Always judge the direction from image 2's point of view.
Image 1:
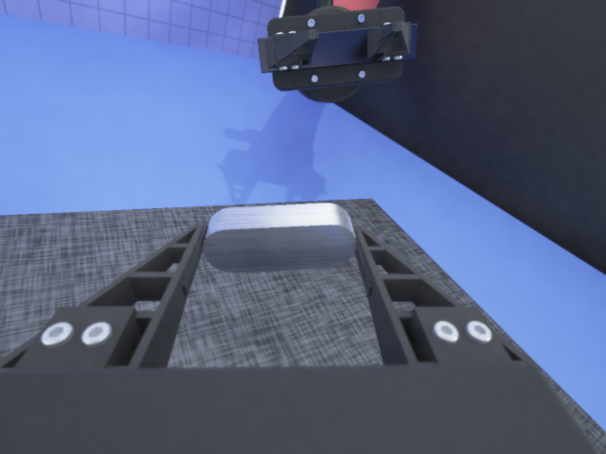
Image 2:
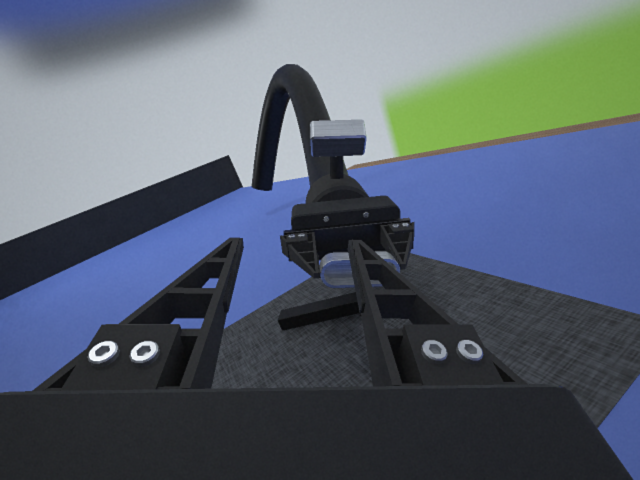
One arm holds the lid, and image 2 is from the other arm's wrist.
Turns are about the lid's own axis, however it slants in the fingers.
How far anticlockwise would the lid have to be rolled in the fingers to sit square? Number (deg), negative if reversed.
+5
